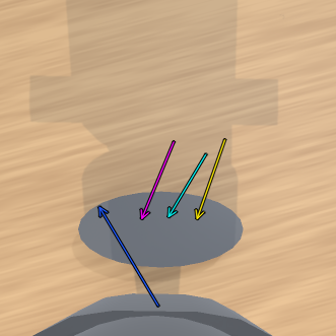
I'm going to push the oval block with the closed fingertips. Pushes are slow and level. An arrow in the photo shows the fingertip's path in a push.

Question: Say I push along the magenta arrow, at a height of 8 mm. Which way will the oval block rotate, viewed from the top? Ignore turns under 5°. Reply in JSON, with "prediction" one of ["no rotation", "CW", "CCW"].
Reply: {"prediction": "CCW"}
